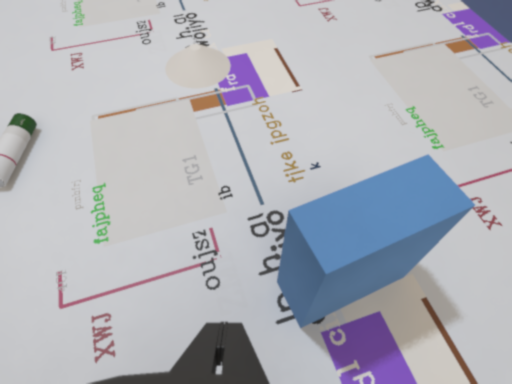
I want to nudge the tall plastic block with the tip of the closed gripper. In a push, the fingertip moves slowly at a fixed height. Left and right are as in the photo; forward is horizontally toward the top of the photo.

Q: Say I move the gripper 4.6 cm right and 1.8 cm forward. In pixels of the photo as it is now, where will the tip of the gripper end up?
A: [347, 282]

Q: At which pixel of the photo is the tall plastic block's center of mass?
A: [357, 250]

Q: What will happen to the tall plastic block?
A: It slides, and turns counterclockwise by about 15° (seen from above).
